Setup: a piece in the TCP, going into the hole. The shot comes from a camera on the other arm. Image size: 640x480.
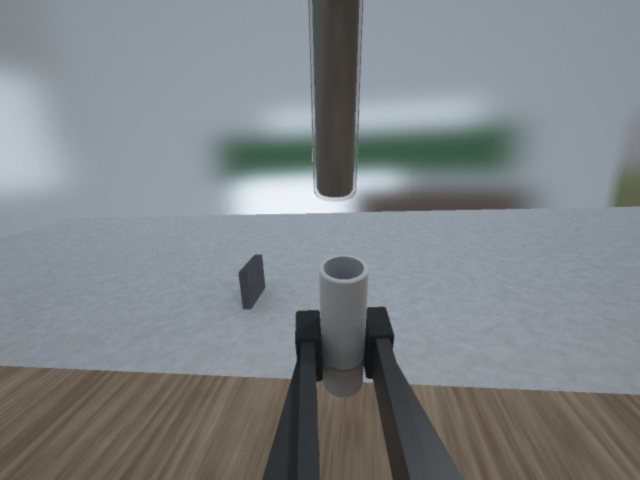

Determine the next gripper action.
Shift the piece 2 mm to the right and 9 mm away from the viewer. Then guide it straight in.
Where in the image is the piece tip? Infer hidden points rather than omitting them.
(334, 194)
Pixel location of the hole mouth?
(343, 267)
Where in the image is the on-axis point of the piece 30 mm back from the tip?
(335, 60)
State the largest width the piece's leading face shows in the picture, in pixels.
38 px
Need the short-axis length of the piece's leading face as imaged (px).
15 px
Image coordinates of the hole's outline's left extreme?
(323, 267)
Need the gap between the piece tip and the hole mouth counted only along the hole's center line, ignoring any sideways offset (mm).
28 mm
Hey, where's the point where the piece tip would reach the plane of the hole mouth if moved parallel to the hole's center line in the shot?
(335, 283)
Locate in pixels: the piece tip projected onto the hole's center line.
(344, 182)
